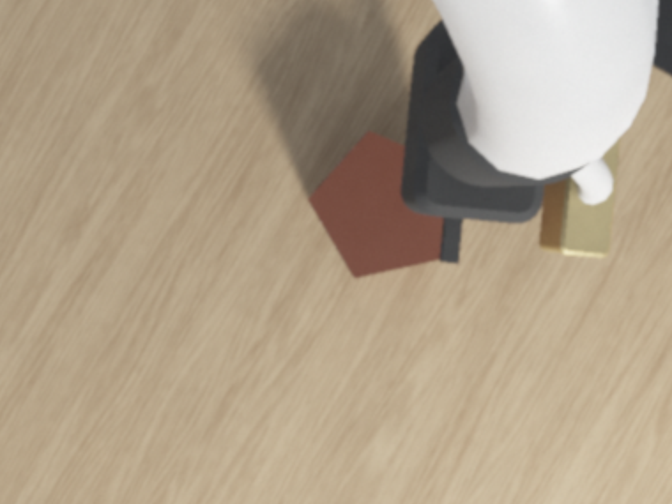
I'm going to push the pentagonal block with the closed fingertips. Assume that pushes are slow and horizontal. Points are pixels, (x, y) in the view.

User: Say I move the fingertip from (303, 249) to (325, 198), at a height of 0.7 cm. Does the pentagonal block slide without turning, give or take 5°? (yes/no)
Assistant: no
